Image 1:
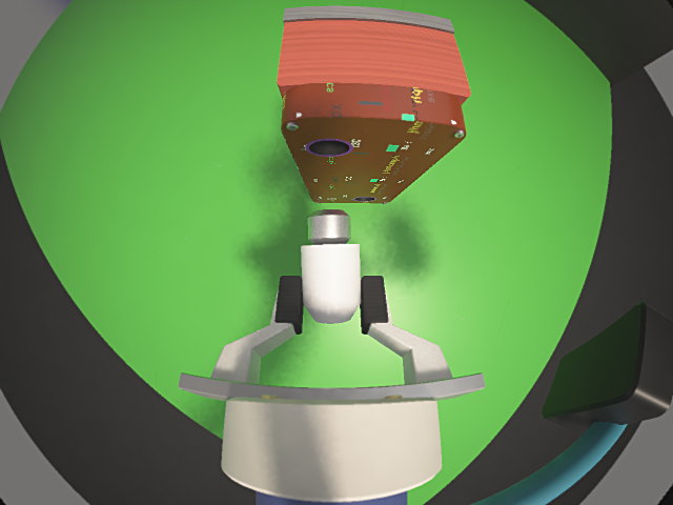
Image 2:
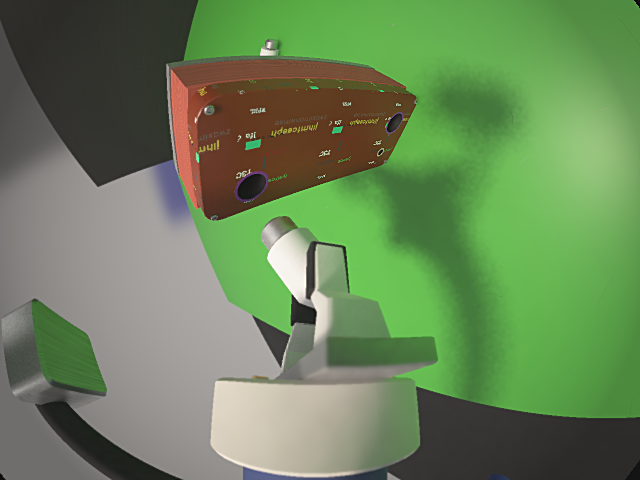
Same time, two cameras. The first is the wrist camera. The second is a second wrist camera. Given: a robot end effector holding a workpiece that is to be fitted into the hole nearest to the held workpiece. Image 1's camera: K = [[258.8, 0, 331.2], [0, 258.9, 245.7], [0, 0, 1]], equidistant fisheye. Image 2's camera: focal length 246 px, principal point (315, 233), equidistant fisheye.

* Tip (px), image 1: (328, 211)
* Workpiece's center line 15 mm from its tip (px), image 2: (290, 247)
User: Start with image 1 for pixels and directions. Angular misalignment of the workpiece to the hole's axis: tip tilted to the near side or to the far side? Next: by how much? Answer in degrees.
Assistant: 0°
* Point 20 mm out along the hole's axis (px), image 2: (269, 210)
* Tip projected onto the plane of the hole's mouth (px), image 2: (245, 189)
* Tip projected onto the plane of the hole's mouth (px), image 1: (329, 145)
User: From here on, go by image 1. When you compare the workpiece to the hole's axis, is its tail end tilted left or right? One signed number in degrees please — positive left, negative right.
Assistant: -2
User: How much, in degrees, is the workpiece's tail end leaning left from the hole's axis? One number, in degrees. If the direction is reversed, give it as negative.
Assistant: -2
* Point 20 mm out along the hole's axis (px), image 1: (329, 190)
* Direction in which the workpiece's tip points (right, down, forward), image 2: [-0.61, -0.69, 0.40]
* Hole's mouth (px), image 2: (251, 187)
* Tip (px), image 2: (273, 226)
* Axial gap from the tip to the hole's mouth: 29.8 mm
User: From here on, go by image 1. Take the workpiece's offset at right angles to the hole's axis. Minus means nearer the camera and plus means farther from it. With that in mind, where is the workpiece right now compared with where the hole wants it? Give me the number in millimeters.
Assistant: -3.8 mm
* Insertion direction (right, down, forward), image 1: [0.00, -1.00, 0.01]
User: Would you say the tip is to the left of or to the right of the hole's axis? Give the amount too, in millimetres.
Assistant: 0.1 mm left
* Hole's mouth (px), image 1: (329, 148)
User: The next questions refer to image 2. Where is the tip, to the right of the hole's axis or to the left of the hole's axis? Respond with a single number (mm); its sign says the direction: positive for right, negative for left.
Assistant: -3.3
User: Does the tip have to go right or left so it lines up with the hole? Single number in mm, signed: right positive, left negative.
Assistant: 3.3
